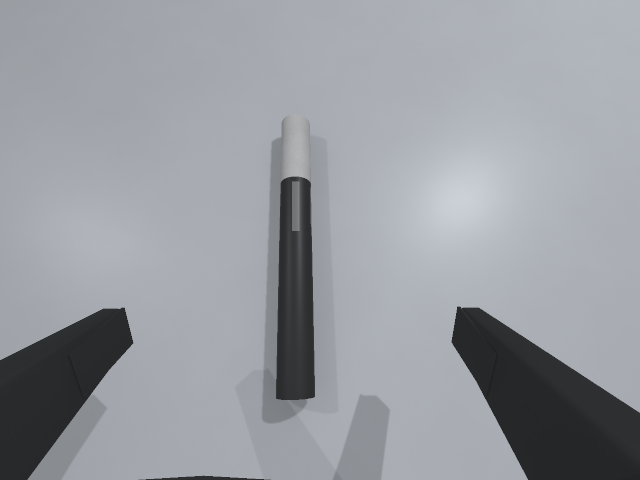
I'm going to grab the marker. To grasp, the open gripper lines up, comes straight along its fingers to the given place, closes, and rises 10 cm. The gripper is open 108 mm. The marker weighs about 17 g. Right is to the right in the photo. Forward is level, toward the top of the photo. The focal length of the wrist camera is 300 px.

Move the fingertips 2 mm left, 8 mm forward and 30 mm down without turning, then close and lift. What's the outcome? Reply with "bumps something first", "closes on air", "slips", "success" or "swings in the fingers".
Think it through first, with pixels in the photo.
Open fingertips: (171, 313) and (418, 312)
Their height above the table: 12 mm
Way in: clear.
The fingers overlap it by 11 mm from their tips.
Width at the pads: 15 mm
Once gripped, the pads press on it head-on.
Weight: about 17 g
Center of mass: (295, 237)
The pads can hold that.
Answer: success
